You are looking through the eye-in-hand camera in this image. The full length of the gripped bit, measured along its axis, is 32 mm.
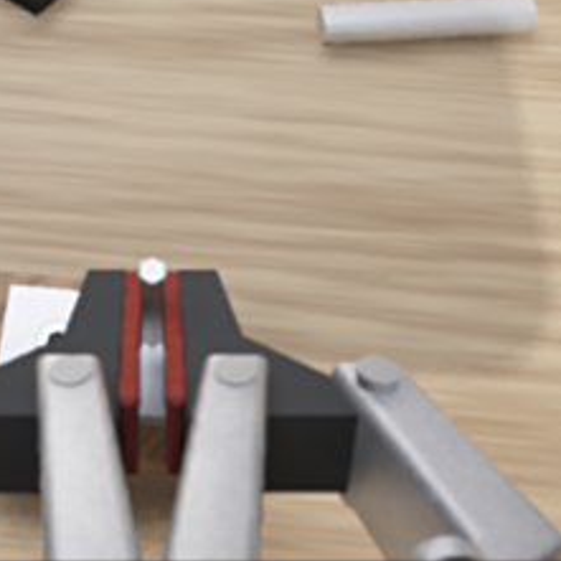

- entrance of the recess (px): [56, 340]
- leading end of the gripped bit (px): [152, 338]
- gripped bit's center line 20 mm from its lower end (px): [152, 300]
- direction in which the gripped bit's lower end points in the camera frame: [0.00, 0.44, 0.90]
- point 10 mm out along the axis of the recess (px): [48, 323]
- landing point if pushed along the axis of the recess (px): [152, 338]

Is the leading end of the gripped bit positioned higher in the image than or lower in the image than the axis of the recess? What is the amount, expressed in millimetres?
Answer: 0.3 mm higher
